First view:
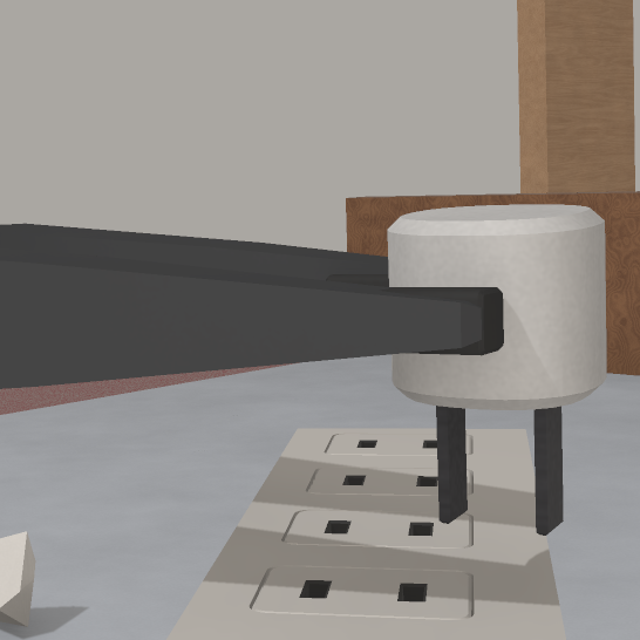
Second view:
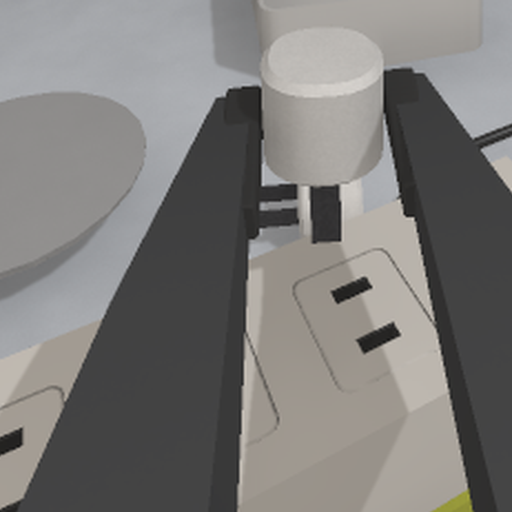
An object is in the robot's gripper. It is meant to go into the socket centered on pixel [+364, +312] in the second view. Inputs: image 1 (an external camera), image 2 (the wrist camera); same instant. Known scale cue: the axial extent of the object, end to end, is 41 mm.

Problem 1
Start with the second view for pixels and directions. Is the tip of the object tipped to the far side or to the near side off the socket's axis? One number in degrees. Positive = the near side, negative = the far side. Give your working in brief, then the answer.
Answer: If it were straight, the object would be seen about 48° from end-on
It's seen about 49° from end-on
Its tail end leans 49 - 48 = 1° to the far side, so its tip points to the near side
Answer: 1

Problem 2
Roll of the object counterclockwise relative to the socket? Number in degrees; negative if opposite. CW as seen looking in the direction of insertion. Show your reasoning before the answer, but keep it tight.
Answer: Across its tip, its midline runs from [310, 220] to [339, 218]
Matched to the socket, that would run from [311, 223] to [337, 214]
So it's rolled about 20° clockwise
Answer: -20

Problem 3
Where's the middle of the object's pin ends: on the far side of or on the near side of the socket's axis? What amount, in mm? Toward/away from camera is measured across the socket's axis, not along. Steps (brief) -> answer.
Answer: The second view: tip at [324, 219], socket at [364, 312]
The first view: tip at [500, 523], socket at [363, 590]
Let g be the gap along the axis, d the offset away from the second view's camera, and s the offset to the right in the second view
s ≈ -7.3 mm
In the second view it looks 18.1 mm out along the axis: 0.67 g + 0.74 d + 0.02 s = 18.1
In the first view it looks 8.8 mm out along the axis: 0.96 g - 0.12 d - 0.26 s = 8.8
Solving: g = 9.2 mm, d = 16.3 mm
Answer: 16.3 mm to the far side

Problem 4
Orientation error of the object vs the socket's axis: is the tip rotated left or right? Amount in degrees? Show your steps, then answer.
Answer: Tip at [324, 219]
30 mm back along its center line: [322, 99]
If it were straight, that would be at [317, 101]
The difference has a component of 5.8 px right
At about 4.76 px/mm, that's 5.8 / 4.76 = 1.2 mm
Its tail end leans asin(1.2 / 30) = 2° that way, so its tip points left
Answer: 2° left
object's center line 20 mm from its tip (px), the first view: [497, 373]
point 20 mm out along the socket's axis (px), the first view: [359, 443]
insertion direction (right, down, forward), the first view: [0.05, 0.99, 0.09]
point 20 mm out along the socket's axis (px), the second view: [360, 232]
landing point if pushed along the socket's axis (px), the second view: [327, 253]
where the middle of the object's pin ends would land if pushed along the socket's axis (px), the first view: [502, 593]
